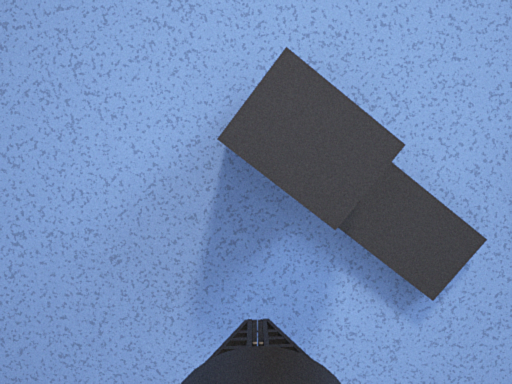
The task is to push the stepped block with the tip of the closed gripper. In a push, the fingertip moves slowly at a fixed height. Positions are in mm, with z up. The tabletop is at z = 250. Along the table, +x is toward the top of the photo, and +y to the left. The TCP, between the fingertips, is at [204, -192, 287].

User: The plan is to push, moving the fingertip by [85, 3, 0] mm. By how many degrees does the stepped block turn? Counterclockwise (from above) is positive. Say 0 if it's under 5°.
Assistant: -16

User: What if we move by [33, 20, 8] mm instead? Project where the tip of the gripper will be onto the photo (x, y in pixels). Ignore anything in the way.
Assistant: [208, 263]

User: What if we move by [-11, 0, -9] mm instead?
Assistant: [257, 337]
